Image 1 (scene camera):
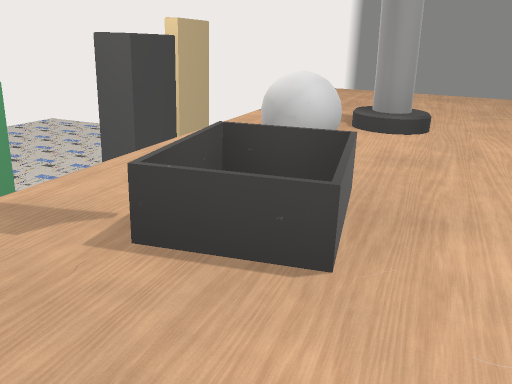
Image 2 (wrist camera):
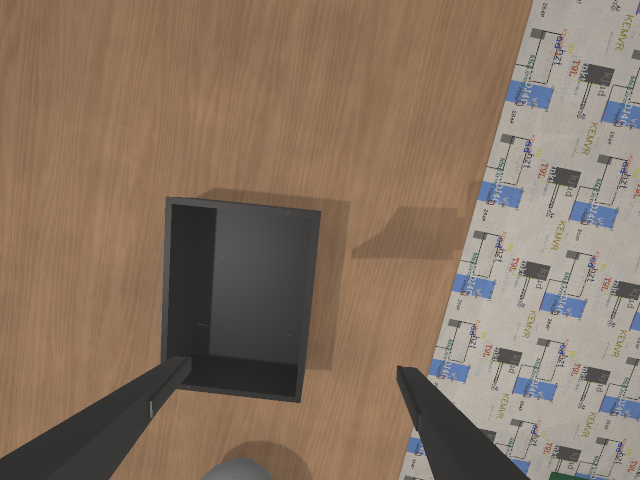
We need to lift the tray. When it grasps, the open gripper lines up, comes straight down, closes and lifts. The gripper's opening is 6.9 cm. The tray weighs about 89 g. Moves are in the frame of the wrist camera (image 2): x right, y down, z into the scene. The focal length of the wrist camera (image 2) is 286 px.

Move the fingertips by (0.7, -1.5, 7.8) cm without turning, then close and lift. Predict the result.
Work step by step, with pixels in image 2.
Open fingertips: (259, 283) and (373, 288)
Their height above the table: 4.5 cm
Way in: clear.
Between the pads: nothing. They close 0.6 cm short of it.
Answer: The fingers miss it, and close on air.

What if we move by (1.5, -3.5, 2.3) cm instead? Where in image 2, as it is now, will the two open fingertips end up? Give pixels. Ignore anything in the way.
(253, 255) and (418, 261)

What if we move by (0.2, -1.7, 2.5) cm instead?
(222, 298) and (385, 304)

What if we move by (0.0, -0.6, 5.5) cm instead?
(238, 307) and (368, 312)

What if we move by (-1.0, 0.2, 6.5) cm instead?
(225, 316) and (347, 321)
